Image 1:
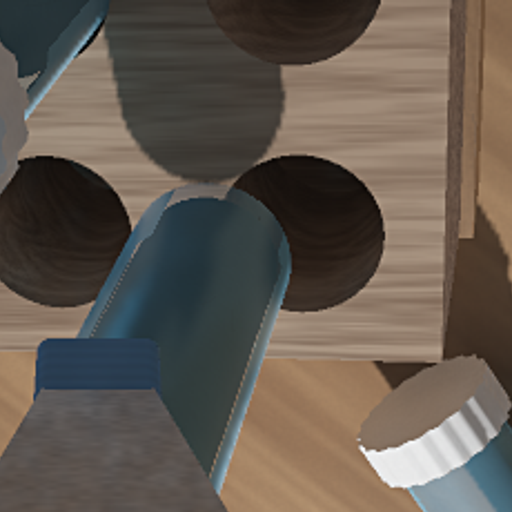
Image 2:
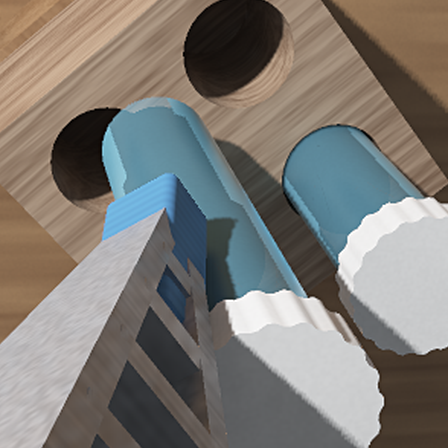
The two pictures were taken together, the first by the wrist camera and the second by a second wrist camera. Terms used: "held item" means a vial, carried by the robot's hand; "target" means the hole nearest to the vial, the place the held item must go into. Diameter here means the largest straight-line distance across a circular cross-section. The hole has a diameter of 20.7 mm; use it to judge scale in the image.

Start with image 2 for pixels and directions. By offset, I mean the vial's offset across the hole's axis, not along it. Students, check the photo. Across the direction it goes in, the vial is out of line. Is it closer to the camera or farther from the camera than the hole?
Closer
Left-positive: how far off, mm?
-9.2 mm
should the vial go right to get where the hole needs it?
no
